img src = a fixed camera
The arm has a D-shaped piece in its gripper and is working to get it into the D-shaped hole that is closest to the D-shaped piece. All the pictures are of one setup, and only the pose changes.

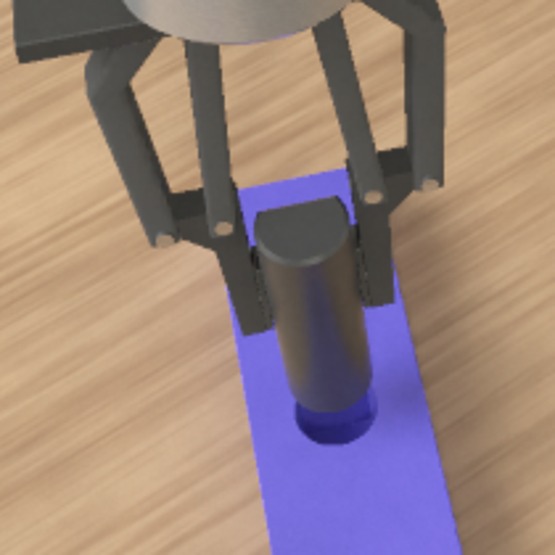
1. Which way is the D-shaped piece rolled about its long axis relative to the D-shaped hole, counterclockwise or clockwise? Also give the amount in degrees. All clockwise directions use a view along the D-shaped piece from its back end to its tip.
0 deg
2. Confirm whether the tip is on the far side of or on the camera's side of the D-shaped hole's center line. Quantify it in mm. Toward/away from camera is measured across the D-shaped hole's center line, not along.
0 mm
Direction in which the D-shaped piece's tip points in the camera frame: [-0.05, 0.62, 0.78]

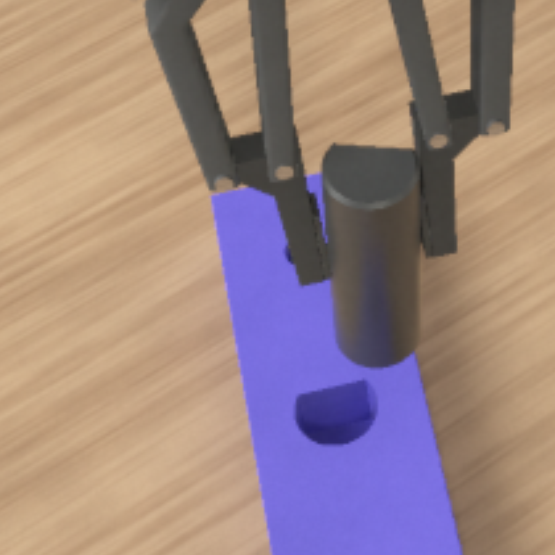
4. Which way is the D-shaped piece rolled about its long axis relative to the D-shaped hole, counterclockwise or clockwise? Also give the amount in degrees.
Clockwise, 17 deg
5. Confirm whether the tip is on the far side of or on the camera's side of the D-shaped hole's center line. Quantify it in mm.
0 mm
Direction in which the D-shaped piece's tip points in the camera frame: [-0.09, 0.63, 0.77]

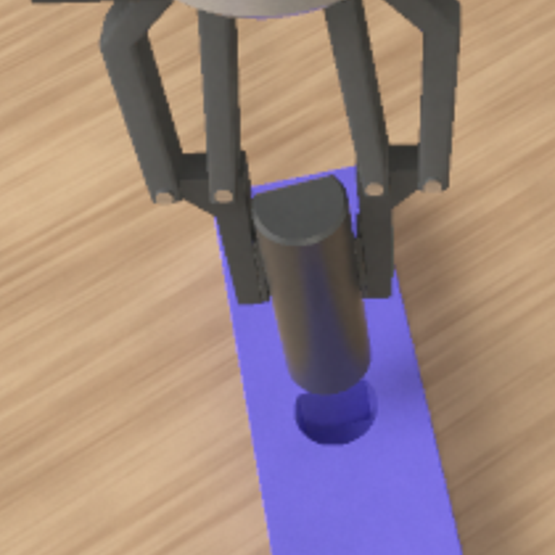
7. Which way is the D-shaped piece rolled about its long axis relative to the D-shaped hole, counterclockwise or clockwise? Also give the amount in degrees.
Counterclockwise, 3 deg
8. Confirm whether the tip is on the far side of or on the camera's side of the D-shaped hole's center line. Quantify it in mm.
Far side, 4 mm
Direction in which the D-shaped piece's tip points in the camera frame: [-0.05, 0.62, 0.78]

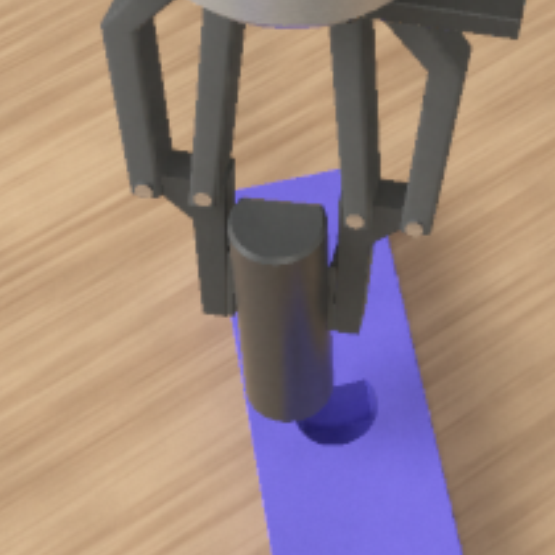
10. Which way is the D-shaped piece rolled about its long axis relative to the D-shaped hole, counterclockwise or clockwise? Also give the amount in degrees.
Clockwise, 18 deg
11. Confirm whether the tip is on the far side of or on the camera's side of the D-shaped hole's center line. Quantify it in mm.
Camera's side, 6 mm
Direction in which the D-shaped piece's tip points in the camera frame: [-0.11, 0.64, 0.76]

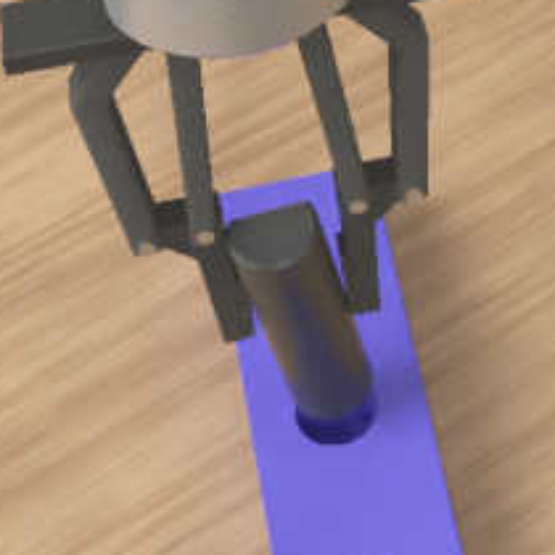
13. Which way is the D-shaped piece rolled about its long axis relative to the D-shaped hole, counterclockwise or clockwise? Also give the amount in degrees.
0 deg
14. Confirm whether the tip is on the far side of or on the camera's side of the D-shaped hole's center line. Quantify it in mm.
Far side, 3 mm
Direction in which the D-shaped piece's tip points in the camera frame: [0.05, 0.63, 0.77]
